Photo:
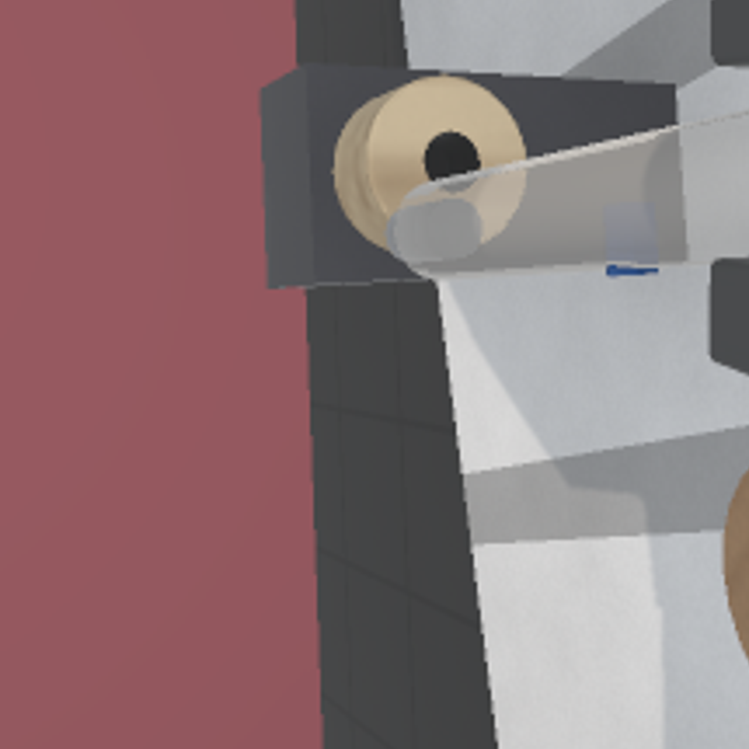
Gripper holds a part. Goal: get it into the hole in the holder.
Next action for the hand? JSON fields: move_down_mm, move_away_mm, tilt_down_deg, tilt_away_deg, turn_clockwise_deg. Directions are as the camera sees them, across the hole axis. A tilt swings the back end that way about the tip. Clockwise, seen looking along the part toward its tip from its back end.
{"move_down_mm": -6.1, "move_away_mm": 6.2, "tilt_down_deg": -1, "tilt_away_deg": 0, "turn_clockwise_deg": 0}
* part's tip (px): (410, 234)
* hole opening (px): (452, 162)
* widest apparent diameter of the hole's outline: 59 px
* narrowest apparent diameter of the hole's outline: 53 px
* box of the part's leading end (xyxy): [384, 206, 436, 262]
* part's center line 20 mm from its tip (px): (513, 220)
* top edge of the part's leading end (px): (404, 207)
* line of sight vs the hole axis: 27°
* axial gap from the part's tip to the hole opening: 0.2 mm
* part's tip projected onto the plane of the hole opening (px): (410, 234)
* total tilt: 1°
